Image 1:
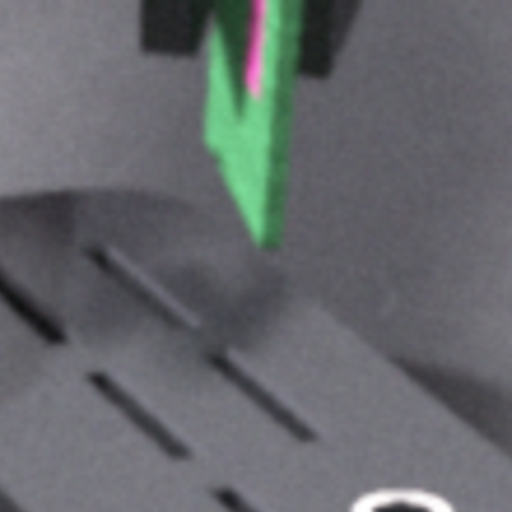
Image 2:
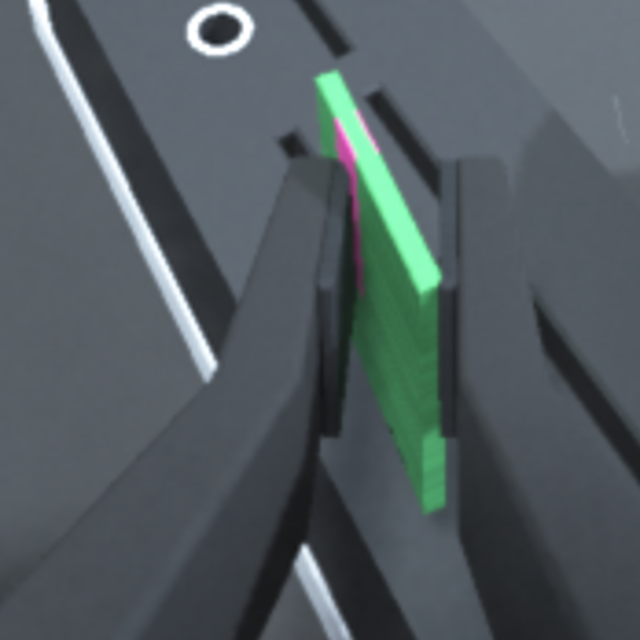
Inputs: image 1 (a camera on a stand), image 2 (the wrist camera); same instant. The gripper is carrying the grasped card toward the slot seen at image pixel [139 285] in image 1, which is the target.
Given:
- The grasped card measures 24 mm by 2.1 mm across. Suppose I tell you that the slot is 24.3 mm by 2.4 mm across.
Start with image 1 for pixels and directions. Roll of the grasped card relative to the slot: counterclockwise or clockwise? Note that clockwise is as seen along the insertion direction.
Clockwise
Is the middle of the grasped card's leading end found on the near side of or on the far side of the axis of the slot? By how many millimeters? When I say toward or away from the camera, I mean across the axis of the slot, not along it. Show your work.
Image 1: bottom at [242, 194], slot at [139, 285]
Image 2: bottom at [385, 392], slot at [482, 440]
Let g be the gap along the axis, d the offset away from image 1's camera, and s the offset to the right in image 1
s ≈ 10.3 mm
In image 1 it looks 9.0 mm out along the axis: 0.94 g + 0.34 d = 9.0
In image 2 it looks 1.8 mm out along the axis: 0.4 g - 0.84 d - 0.37 s = 1.8
Solving: g = 10.2 mm, d = -1.8 mm
Answer: Near side, 1.8 mm
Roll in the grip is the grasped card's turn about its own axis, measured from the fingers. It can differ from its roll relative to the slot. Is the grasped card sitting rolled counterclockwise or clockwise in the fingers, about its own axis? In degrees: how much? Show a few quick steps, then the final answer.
Across its bottom, its midline runs from [232, 194] to [252, 194]
Square in the fingers, that would run from [232, 192] to [253, 196]
So it's rolled about 25° counterclockwise
Answer: Counterclockwise, 25°
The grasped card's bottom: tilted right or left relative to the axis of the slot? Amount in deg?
Left, 3°
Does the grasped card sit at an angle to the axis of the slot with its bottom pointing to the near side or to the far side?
Far side
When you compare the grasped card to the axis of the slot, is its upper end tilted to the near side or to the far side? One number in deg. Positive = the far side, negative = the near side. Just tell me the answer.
-7
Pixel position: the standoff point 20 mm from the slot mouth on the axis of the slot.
[141, 91]
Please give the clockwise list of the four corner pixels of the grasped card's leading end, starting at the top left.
[205, 141], [225, 141], [281, 249], [260, 249]
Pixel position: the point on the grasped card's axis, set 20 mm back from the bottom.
[257, 4]
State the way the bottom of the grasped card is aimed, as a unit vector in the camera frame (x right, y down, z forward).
[-0.07, 0.78, 0.63]
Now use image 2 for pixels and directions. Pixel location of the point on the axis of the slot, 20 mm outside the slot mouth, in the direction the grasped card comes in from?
[501, 344]
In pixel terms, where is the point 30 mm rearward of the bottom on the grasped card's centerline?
[374, 185]
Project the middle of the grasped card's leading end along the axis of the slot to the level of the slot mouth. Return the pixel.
[381, 439]
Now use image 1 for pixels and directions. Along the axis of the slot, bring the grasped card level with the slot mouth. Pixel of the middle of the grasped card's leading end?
[240, 293]
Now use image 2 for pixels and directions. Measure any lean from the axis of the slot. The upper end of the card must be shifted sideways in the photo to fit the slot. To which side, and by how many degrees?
Right, 5°
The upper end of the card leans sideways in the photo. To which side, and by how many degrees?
Left, 5°
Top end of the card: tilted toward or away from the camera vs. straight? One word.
away
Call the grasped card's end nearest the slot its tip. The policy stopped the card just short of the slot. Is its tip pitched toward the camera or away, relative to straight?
Its tip is pitched toward the camera.
